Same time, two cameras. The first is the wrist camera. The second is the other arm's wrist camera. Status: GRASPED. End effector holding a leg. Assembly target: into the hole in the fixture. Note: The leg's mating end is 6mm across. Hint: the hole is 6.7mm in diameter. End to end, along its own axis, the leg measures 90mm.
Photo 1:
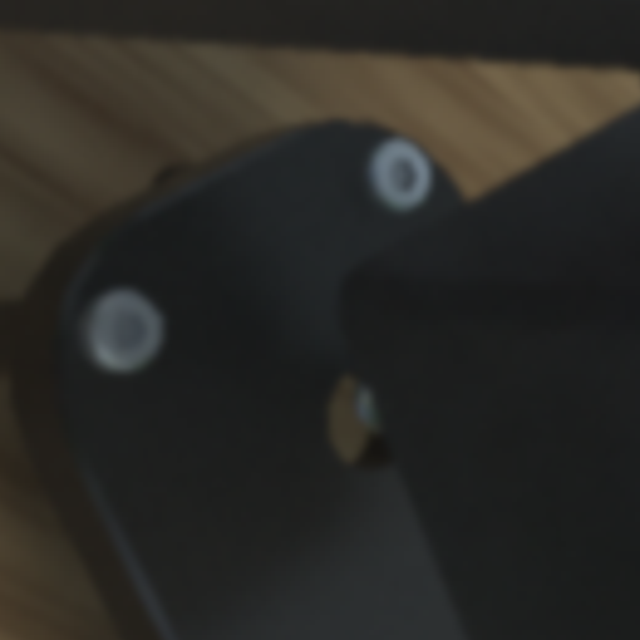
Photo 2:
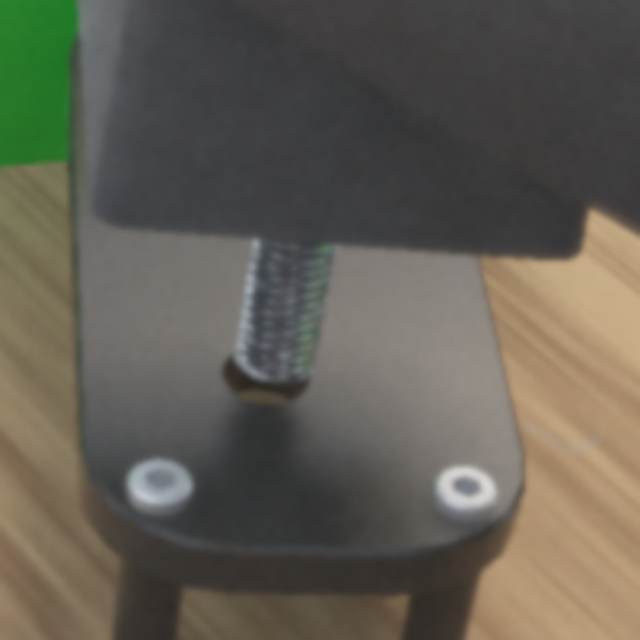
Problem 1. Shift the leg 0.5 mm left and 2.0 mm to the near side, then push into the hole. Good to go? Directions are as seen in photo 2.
Not yet. That move goes the wrong way. Swing the leg's rear end 4 deg to the near side, pivoting on its leading end. Move the leg 0.5 mm left and 2.0 mm to the far side. Then guide it straight in.
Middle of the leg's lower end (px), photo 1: (391, 390)
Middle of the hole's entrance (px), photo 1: (373, 418)
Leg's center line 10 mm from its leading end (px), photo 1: (502, 397)
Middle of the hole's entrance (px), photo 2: (265, 375)
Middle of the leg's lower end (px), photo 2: (274, 361)
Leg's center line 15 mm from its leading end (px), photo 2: (305, 189)
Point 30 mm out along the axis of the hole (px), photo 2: (312, 35)
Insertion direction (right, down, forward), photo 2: [-0.13, 0.74, 0.66]
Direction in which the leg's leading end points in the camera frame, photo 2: [-0.16, 0.78, 0.60]
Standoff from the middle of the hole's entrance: 3.1 mm
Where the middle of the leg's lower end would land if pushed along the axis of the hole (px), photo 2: (270, 393)
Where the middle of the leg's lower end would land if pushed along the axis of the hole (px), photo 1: (358, 391)
